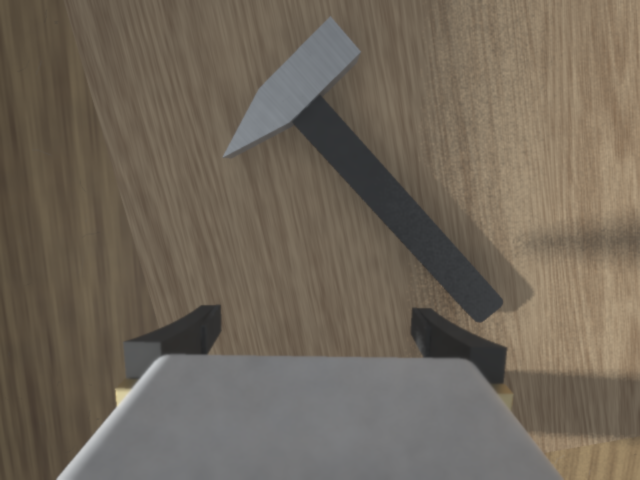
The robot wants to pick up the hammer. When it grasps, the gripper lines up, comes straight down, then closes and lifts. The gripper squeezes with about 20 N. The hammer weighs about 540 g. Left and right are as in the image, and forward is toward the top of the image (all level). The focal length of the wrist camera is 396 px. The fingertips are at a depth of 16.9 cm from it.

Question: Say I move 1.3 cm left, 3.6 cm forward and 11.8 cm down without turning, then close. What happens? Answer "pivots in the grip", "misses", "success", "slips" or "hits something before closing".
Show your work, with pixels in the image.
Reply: Open fingertips: (241, 206) and (356, 207)
Their height above the table: 0.6 cm
Way in: a finger hits the hammer at (366, 202).
Answer: hits something before closing

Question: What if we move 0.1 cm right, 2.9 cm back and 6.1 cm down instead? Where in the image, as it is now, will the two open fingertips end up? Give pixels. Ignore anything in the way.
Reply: (249, 325) and (386, 327)

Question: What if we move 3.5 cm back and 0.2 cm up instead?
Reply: (223, 394) and (408, 396)

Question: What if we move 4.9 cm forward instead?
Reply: (216, 203) and (415, 206)

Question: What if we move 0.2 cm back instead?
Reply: (221, 323) and (410, 325)

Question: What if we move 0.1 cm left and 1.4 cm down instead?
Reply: (227, 306) and (401, 308)

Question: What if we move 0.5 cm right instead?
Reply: (233, 317) and (422, 320)

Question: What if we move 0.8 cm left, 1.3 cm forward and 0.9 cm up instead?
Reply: (193, 294) and (396, 297)
